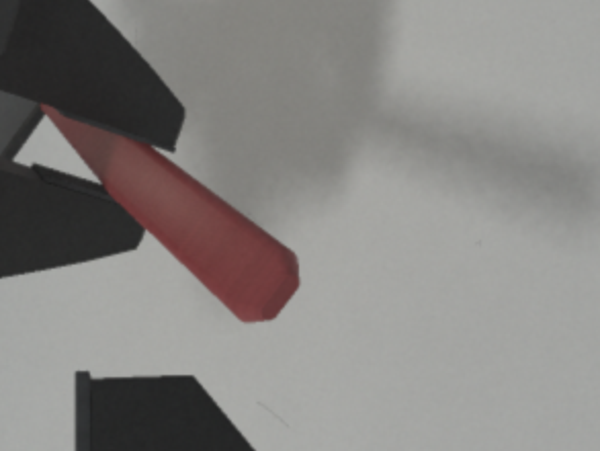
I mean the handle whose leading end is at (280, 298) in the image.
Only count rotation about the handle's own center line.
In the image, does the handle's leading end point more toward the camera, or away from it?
Toward

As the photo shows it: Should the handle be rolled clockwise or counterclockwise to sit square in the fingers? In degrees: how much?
Counterclockwise, 18°

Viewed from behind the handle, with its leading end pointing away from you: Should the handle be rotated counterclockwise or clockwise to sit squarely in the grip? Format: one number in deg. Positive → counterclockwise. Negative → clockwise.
-18
